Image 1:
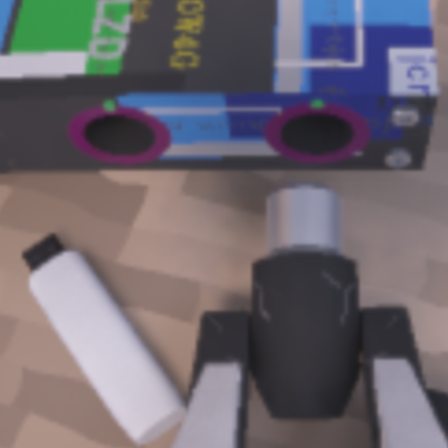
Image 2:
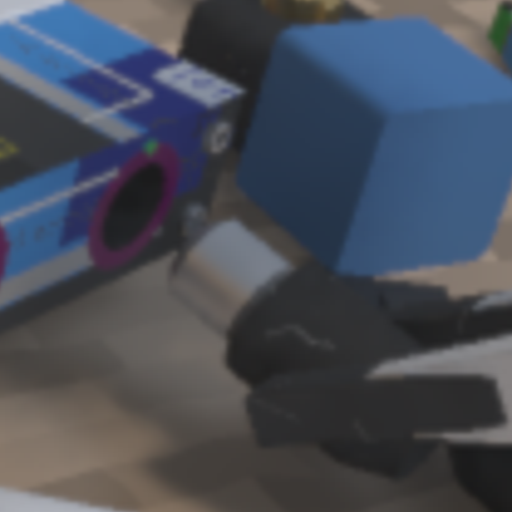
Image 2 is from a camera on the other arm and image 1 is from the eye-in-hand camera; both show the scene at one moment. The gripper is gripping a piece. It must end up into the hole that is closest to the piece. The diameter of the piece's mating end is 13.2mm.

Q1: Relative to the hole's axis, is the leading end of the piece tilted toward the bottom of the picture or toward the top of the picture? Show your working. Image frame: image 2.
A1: Leading end at (193, 249)
30 mm back along its center line: (365, 393)
If it were straight, that would be at (381, 359)
The difference has a component of 38.2 px toward the bottom of the picture
At about 7.88 px/mm, that's 38.2 / 7.88 = 4.8 mm
Its tail end leans asin(4.8 / 30) = 9° that way, so its leading end points toward the top of the picture
Final answer: up
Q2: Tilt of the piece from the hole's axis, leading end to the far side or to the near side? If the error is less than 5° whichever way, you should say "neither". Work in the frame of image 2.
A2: near side
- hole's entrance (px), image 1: (317, 134)
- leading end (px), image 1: (304, 189)
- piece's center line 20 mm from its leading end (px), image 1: (305, 300)
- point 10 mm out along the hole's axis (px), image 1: (316, 180)
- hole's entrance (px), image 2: (133, 207)
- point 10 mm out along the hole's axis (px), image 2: (190, 240)
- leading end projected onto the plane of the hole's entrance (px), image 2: (124, 209)
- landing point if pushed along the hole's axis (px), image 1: (304, 133)
